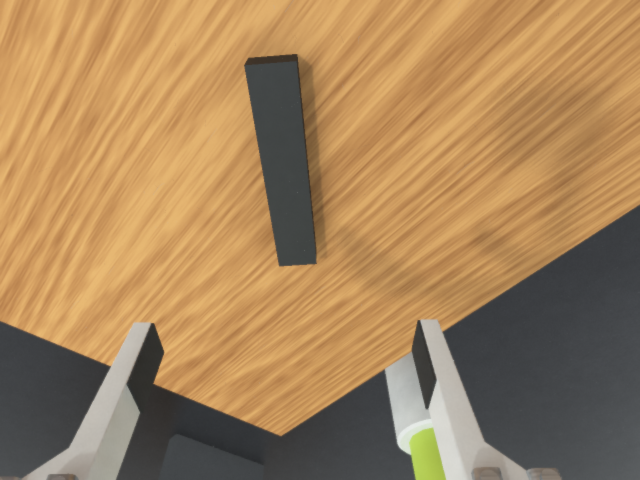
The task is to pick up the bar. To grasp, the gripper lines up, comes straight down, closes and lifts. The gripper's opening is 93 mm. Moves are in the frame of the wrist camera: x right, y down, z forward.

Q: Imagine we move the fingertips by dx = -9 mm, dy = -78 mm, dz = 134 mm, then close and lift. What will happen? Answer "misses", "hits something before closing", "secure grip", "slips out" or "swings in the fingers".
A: secure grip
